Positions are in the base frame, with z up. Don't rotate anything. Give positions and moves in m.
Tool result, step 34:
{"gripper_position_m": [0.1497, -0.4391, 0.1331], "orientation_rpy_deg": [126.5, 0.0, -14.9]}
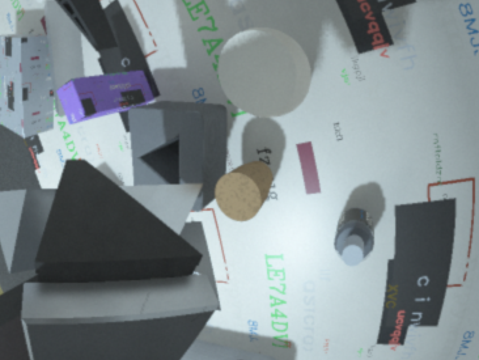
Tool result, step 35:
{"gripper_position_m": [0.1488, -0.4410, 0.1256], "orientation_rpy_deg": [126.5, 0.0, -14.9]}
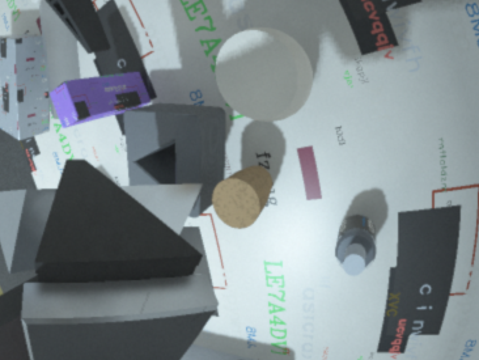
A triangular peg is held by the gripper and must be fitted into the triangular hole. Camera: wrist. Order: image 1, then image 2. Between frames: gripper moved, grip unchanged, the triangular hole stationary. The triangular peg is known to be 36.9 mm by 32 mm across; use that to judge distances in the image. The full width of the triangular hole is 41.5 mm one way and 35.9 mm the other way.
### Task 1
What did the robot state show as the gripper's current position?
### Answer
[0.1488, -0.4410, 0.1256]

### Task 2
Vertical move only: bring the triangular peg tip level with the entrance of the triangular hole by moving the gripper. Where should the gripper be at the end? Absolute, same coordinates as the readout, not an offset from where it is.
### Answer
[0.1488, -0.4410, 0.1145]

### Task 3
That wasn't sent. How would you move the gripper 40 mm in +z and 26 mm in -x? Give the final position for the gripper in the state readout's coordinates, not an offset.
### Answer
[0.1228, -0.4410, 0.1656]

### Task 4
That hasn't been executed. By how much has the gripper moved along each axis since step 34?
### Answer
[-0.0009, -0.0019, -0.0075]
